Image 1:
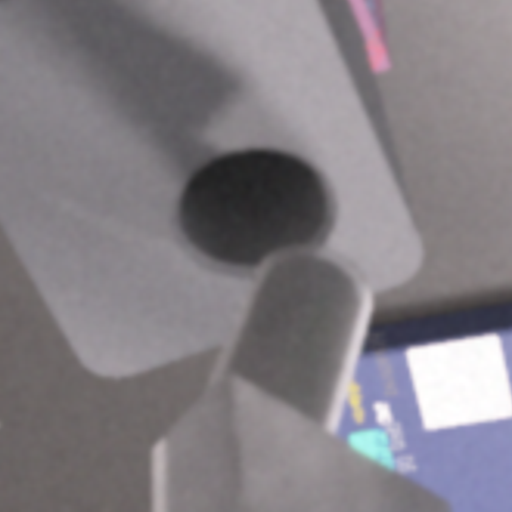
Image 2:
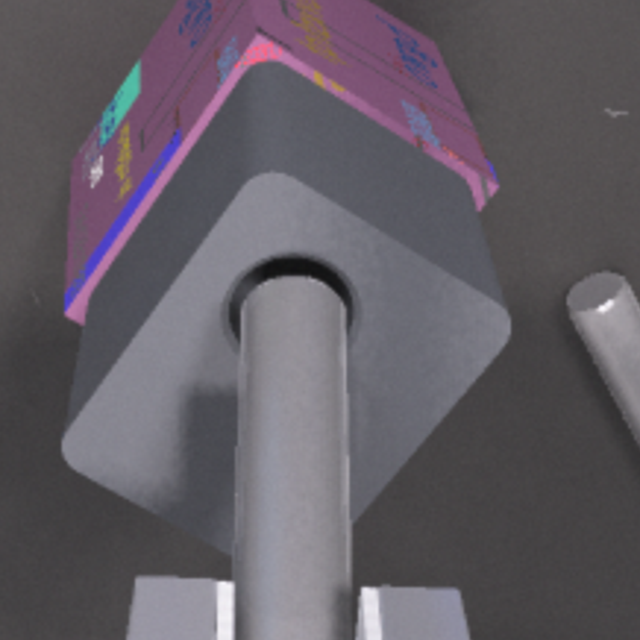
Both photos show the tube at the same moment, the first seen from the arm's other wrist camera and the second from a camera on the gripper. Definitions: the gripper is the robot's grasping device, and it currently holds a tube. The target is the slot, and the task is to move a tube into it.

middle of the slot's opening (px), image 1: (253, 213)
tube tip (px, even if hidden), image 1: (312, 293)
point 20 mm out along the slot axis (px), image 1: (275, 344)
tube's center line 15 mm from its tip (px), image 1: (286, 365)
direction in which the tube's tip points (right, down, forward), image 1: [0.27, -0.37, 0.89]
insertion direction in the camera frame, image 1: [-0.02, -0.58, 0.81]
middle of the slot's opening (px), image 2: (291, 316)
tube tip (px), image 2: (293, 307)
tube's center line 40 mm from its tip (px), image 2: (291, 610)
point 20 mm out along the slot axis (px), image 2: (295, 400)
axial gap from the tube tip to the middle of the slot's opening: 9 mm
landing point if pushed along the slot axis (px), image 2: (291, 272)
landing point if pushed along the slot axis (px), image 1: (300, 237)
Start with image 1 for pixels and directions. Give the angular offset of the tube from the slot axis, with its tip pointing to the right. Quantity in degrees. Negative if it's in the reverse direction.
14
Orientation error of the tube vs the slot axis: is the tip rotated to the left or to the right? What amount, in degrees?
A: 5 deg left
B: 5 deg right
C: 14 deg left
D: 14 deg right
D
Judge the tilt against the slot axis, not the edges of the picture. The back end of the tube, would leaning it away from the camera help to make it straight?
Yes
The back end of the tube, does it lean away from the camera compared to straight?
No
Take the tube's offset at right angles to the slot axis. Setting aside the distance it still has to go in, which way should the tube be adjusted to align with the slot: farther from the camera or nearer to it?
Nearer
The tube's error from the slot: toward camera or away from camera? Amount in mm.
Away from camera, 4 mm.
